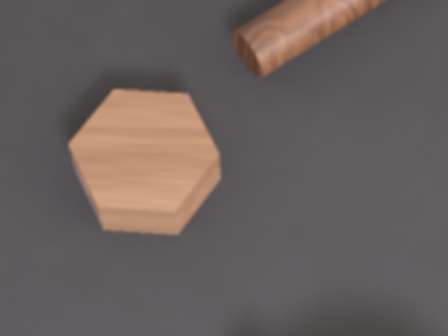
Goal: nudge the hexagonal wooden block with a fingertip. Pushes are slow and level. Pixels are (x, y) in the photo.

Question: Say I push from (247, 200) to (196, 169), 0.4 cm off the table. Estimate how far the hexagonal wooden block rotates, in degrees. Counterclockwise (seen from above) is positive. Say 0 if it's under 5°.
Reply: 11
